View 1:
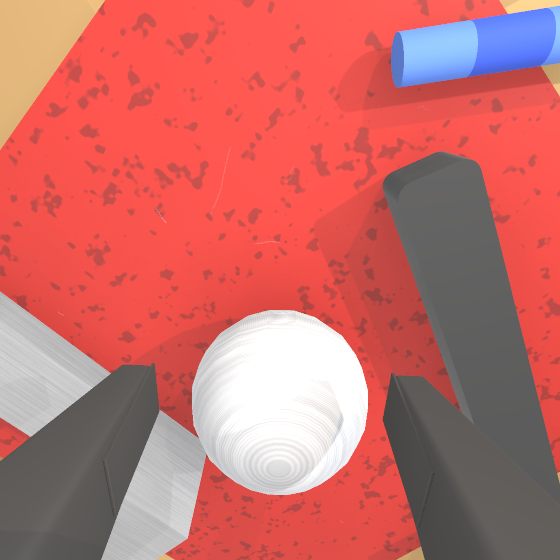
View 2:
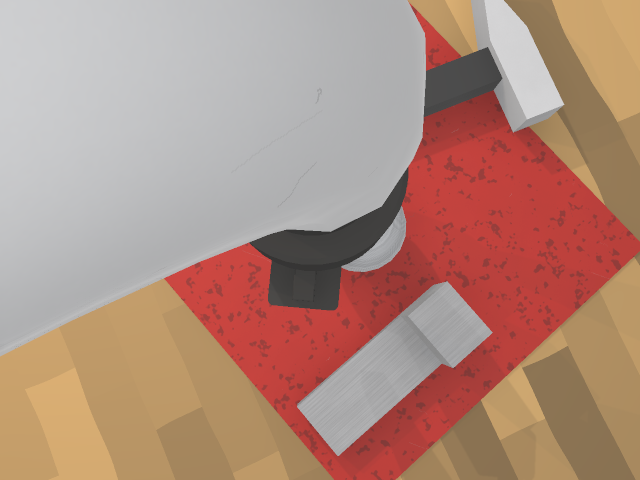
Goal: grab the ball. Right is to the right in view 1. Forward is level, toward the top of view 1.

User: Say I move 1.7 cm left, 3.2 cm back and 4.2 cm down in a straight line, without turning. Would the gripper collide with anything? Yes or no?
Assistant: Yes
